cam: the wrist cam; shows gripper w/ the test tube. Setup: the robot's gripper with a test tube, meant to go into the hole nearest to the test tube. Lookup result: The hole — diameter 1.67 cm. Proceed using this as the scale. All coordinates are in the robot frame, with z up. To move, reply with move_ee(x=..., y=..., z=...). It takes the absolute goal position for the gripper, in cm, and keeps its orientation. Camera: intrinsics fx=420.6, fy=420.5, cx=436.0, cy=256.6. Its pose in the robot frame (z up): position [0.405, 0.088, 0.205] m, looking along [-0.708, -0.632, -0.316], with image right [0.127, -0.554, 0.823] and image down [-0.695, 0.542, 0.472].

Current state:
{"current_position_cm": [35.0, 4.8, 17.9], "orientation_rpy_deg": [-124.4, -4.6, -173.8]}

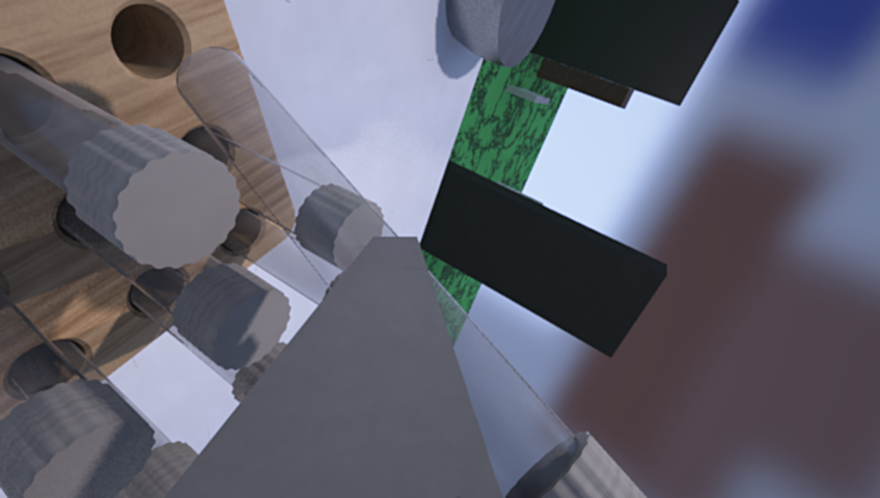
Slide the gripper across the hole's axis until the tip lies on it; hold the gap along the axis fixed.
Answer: move_ee(x=35.0, y=4.4, z=17.9)
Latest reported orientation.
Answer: [-124.4, -4.6, -173.8]
